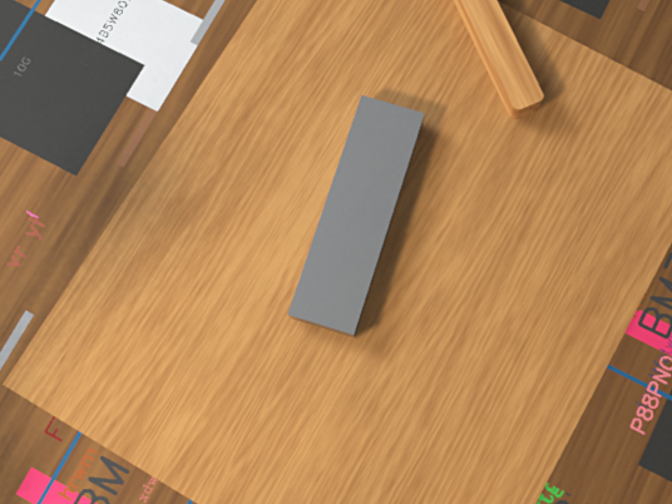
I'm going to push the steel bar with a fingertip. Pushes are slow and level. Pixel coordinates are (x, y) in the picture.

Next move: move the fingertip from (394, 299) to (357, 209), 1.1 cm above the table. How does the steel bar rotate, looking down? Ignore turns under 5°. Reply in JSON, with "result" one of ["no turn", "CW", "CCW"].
{"result": "CW"}
